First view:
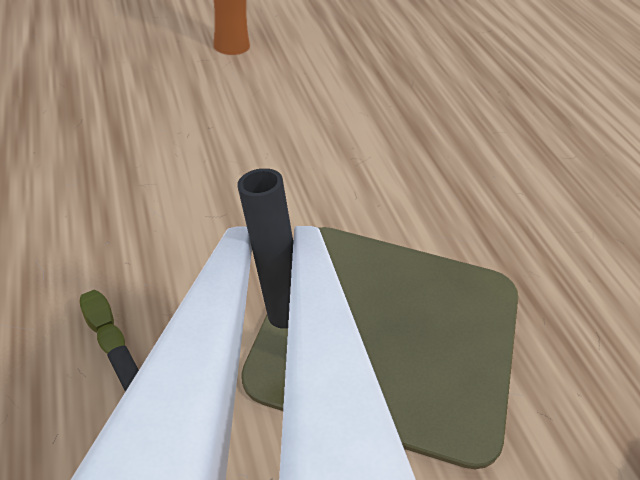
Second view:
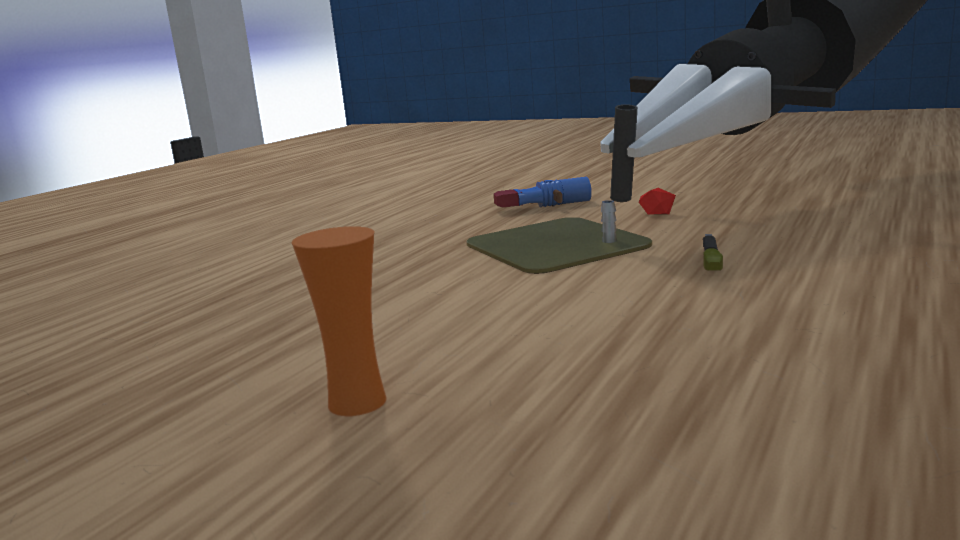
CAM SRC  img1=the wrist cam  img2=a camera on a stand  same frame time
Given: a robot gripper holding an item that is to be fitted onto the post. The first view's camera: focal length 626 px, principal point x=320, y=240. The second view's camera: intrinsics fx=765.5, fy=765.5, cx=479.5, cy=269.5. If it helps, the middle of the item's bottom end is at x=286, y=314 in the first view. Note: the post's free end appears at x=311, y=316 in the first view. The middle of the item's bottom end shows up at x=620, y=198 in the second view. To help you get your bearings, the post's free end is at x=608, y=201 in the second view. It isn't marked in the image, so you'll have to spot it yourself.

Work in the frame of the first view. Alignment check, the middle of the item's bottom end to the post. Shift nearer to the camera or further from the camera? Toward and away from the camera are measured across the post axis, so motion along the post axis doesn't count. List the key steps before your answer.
The first view: leading end at x=286, y=314, post at x=311, y=316
The second view: leading end at x=620, y=198, post at x=608, y=201
Let g be the gap along the axis, d the offset away from the first view's camera, and s the offset to the right in the first view
s ≈ -7.5 mm
In the first view it looks -0.2 mm out along the axis: 0.6 g + 0.8 d + 0.03 s = -0.2
In the second view it looks 1.3 mm out along the axis: 0.98 g - 0.17 d + 0.14 s = 1.3
Solving: g = 2.1 mm, d = -1.6 mm
=> further
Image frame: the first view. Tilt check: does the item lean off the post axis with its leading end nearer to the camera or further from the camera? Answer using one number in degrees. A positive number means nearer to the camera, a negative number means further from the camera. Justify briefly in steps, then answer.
Leading end at x=286, y=314
30 mm back along its center line: x=271, y=240
If it were straight, that would be at x=290, y=246
The difference has a component of 5.8 px further from the camera
At about 2.76 px/mm, that's 5.8 / 2.76 = 2.1 mm
Its tail end leans asin(2.1 / 30) = 4° that way, so its leading end points nearer to the camera
=> +4
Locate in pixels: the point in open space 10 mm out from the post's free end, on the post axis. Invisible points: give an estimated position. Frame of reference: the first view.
x=313, y=295
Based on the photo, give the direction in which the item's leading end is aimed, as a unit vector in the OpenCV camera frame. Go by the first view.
[0.10, 0.74, 0.67]
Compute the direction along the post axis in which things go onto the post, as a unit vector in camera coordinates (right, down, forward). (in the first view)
[-0.07, 0.69, 0.72]
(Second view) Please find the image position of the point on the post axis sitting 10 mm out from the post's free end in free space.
x=607, y=183
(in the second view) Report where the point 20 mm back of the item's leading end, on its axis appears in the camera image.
x=623, y=162
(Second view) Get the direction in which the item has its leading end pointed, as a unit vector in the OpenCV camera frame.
[0.03, 0.89, 0.45]
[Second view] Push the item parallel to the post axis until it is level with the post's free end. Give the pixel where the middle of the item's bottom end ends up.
x=620, y=202
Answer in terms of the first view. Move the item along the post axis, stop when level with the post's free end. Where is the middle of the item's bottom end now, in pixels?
x=286, y=318
